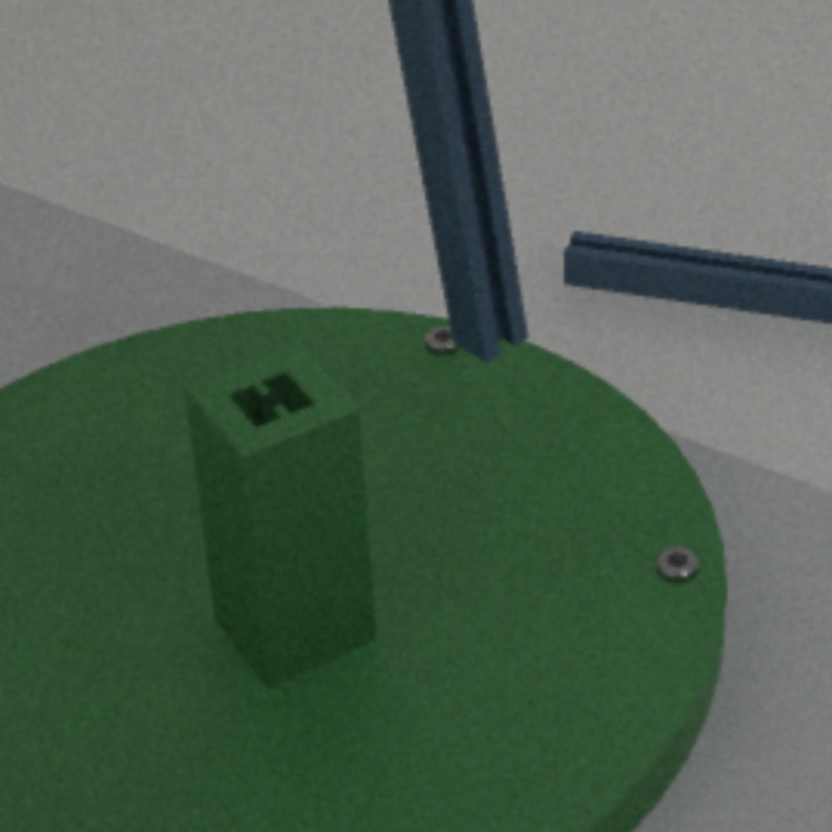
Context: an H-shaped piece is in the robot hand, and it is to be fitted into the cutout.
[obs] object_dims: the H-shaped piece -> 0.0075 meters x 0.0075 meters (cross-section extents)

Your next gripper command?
Swing the H-shaped piece's top 6.4° to the right, pivoting on its tip. Twist it 7.3° clockwise, as seen from its top. Move the H-shaped piece 30.0 mm to the left and 5.4 mm toward the viewer. Then push it straight in.
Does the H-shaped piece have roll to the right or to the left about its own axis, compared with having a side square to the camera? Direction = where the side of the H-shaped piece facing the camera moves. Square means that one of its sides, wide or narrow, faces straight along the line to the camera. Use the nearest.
right
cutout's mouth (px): (271, 397)
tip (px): (490, 340)
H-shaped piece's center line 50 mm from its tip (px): (435, 25)
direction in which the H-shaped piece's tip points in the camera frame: [0.06, 0.85, 0.53]
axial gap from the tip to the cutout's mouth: 2.4 mm
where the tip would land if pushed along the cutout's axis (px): (491, 354)
